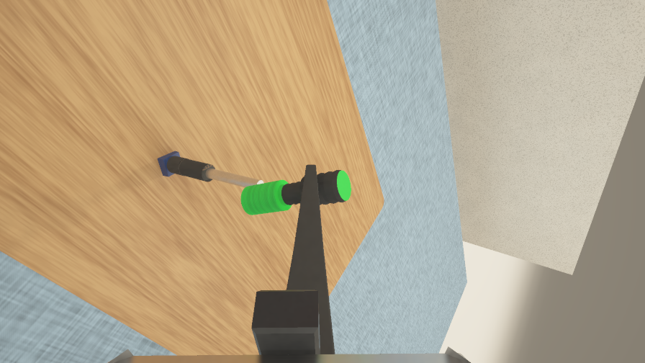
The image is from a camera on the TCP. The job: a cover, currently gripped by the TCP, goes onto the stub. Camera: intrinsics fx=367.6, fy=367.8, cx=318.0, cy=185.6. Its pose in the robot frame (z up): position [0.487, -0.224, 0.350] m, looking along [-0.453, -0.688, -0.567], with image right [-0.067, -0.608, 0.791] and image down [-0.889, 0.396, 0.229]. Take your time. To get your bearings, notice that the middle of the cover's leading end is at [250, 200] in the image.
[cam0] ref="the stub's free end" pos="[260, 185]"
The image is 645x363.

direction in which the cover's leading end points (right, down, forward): [-0.85, 0.14, 0.50]
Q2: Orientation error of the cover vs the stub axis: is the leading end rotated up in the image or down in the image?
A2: down
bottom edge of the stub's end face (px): [258, 191]
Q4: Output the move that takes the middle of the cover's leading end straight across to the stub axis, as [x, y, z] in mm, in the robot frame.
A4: [2.7, -10.4, -1.0]
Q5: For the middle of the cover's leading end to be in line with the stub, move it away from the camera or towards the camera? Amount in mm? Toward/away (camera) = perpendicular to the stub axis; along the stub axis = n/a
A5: away, 7.0 mm
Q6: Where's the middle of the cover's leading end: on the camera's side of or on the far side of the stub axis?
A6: camera's side
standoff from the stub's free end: 2.3 mm
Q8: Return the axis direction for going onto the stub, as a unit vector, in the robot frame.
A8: [0.00, 0.09, -1.00]
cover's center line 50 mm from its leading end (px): [342, 185]
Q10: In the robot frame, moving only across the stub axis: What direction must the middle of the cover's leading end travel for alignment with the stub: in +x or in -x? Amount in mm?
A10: +x, 2.7 mm
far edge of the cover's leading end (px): [260, 202]
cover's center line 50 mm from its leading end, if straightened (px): [341, 225]
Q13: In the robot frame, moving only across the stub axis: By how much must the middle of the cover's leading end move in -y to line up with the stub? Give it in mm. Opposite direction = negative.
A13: 10.4
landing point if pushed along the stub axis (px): [246, 199]
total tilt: 19°
